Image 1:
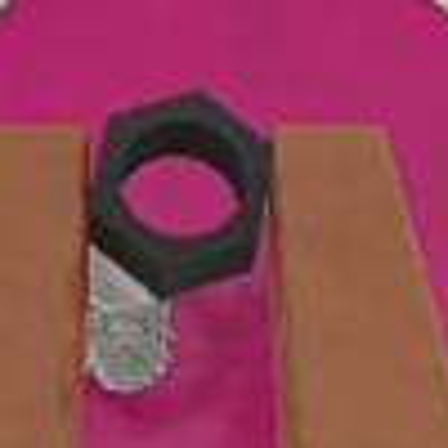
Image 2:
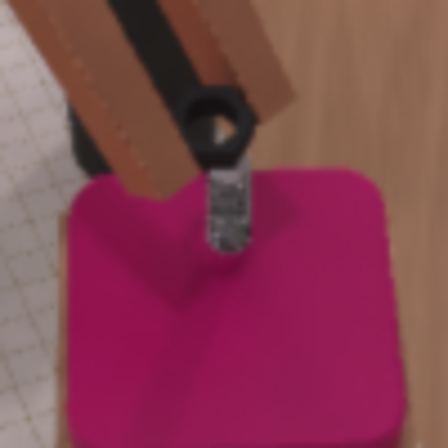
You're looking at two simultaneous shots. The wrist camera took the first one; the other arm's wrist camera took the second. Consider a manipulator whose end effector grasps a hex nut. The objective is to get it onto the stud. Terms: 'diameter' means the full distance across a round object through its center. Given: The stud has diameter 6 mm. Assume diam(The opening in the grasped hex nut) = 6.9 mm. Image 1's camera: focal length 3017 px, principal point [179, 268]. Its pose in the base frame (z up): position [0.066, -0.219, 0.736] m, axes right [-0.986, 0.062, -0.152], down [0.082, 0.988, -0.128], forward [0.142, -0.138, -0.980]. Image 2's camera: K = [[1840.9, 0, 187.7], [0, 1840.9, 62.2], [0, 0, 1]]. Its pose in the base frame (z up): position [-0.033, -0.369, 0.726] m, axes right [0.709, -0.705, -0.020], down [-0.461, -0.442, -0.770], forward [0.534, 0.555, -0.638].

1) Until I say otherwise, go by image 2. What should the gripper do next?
Tilt the hex nut's tail end 5° further from the camera, pivoting on its leading end. Shift the hex nut 2.4 mm to the right and 2.3 mm further from the camera. Then slide it straight on.
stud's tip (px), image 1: [120, 263]
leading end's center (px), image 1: [176, 213]
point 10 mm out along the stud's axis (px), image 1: [117, 208]
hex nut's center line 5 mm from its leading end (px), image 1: [182, 178]
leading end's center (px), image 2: [210, 139]
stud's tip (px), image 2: [229, 164]
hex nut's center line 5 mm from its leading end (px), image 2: [210, 119]
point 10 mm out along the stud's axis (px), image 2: [230, 120]
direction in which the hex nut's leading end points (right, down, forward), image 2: [0.01, 0.53, 0.85]
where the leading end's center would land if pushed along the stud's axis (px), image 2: [211, 178]
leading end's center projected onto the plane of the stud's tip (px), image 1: [177, 263]
